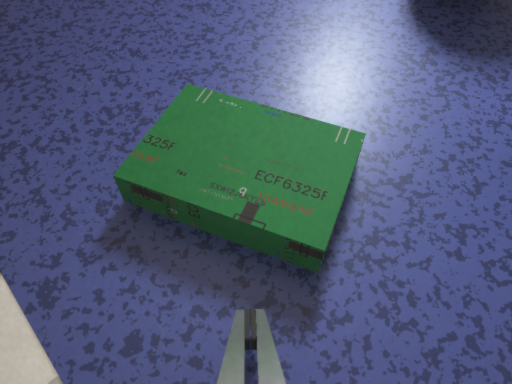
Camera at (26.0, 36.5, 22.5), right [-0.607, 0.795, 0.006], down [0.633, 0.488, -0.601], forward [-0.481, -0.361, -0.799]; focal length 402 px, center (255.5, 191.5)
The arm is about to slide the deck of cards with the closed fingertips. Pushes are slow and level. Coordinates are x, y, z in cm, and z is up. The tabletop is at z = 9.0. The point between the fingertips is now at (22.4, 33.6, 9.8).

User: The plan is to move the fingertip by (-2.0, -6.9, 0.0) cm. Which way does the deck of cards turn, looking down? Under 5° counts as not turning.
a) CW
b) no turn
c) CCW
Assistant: a

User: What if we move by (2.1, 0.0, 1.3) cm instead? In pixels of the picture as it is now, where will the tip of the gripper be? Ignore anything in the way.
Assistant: (202, 356)

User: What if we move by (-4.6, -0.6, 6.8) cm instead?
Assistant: (344, 52)

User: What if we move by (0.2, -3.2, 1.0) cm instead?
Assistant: (168, 249)
